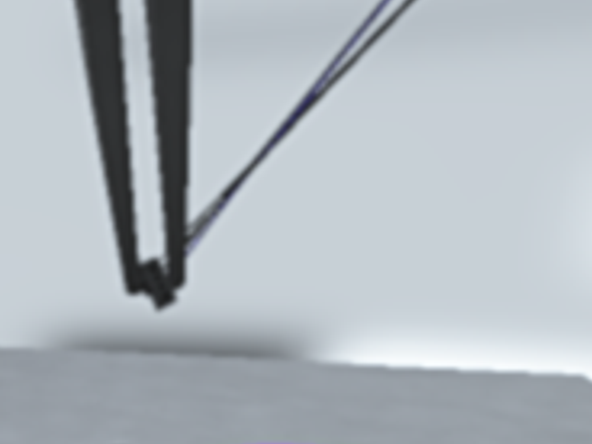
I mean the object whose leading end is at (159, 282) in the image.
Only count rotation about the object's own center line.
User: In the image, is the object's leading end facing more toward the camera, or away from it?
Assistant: toward

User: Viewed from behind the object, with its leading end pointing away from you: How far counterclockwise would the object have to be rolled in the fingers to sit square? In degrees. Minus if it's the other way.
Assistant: 21

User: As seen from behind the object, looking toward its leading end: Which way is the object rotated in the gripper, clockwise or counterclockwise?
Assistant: clockwise
